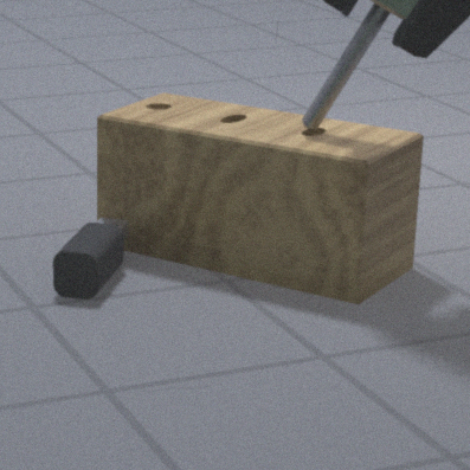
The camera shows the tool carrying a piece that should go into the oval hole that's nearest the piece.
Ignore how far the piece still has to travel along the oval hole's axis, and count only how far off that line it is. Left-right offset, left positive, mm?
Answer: 1 mm

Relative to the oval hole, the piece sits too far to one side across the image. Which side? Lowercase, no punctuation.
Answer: left

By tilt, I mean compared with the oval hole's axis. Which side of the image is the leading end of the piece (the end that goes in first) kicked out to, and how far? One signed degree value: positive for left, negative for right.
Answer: 28°

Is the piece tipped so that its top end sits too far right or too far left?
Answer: right

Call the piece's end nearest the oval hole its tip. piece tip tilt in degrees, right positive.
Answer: -28

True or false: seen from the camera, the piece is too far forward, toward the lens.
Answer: True

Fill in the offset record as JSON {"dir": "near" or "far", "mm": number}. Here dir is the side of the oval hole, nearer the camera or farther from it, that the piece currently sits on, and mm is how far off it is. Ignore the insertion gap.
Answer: {"dir": "near", "mm": 3}

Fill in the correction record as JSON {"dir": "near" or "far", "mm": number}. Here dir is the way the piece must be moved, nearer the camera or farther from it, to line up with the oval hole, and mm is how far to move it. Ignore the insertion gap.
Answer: {"dir": "far", "mm": 3}
